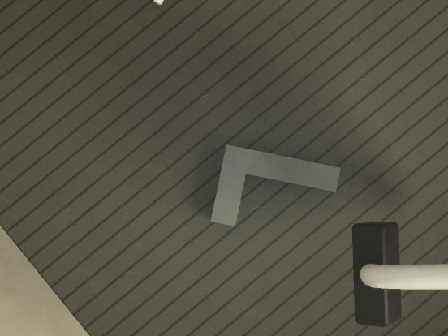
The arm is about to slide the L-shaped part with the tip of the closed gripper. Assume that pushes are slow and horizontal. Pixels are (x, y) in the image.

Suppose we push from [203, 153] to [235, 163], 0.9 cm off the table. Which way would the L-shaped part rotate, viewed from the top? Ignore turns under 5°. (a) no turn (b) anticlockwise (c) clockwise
a

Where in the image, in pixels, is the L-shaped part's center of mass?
[264, 177]

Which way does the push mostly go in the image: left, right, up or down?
right
